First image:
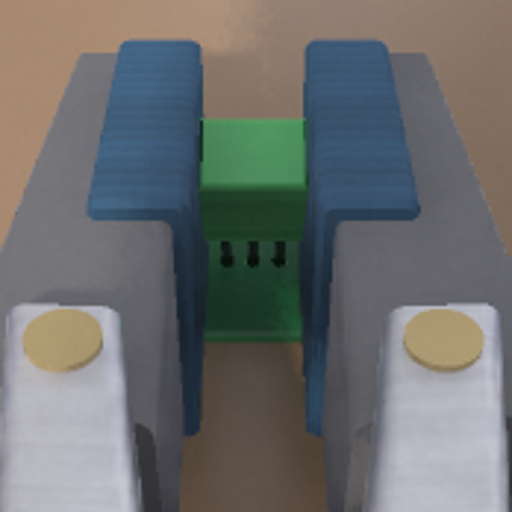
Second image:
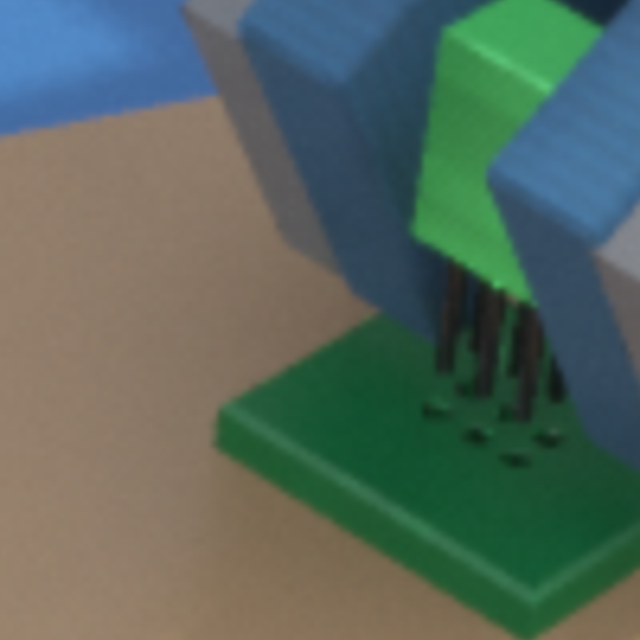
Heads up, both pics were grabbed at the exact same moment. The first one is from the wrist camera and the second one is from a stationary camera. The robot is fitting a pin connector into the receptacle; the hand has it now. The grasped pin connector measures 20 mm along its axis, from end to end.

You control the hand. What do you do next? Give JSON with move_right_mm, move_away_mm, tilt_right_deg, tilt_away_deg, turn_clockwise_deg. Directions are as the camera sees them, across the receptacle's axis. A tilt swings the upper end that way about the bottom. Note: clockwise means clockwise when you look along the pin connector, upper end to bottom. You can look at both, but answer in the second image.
{"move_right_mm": 0.0, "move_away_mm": 0.0, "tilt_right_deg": 0, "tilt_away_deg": 0, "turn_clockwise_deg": 0}
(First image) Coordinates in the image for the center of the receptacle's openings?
[253, 248]
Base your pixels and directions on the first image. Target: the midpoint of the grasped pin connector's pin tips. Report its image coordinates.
[253, 240]
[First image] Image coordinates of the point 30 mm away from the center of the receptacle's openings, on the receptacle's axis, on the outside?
[256, 109]
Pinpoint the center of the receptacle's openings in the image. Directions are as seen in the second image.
[492, 424]
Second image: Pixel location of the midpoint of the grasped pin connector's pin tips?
[499, 383]
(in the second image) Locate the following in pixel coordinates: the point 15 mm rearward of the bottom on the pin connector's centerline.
[538, 131]
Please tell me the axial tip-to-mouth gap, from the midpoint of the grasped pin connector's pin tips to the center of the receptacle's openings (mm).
2.5 mm
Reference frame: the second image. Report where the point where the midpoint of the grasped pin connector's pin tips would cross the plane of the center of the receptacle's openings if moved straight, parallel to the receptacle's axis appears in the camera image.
[493, 424]
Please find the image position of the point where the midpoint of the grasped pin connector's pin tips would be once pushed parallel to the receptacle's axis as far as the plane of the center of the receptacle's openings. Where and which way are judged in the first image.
[253, 248]
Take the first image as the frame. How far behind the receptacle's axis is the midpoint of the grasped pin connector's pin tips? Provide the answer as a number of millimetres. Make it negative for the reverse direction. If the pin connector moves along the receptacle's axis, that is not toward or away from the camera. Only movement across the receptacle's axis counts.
0.0
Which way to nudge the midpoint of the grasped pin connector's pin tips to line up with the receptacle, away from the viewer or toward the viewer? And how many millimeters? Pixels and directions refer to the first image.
0.0 mm
